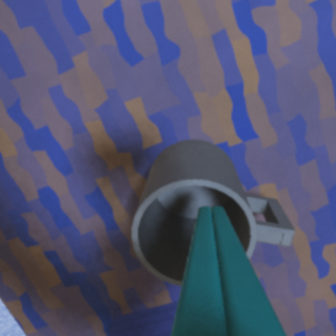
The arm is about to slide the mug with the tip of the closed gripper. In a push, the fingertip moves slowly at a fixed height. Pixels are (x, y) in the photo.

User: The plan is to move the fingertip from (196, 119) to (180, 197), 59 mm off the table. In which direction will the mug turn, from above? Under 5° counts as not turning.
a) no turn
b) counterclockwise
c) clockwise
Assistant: b
